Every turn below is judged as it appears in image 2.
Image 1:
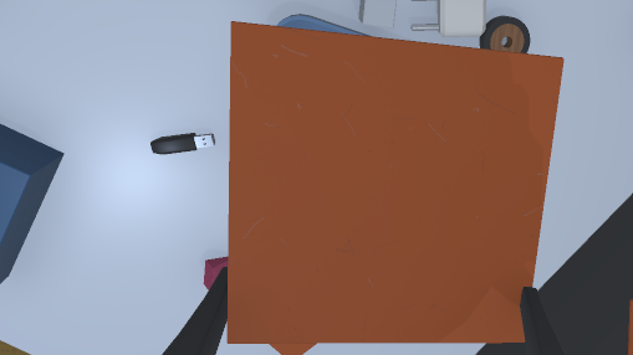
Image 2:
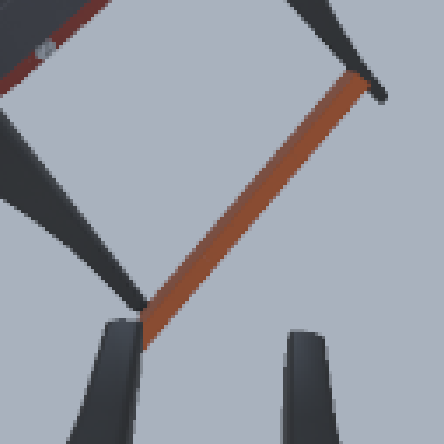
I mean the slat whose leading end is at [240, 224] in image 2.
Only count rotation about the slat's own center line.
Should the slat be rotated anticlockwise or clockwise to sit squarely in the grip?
Clockwise

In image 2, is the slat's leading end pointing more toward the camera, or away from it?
Toward

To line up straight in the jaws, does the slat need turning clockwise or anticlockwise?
Clockwise
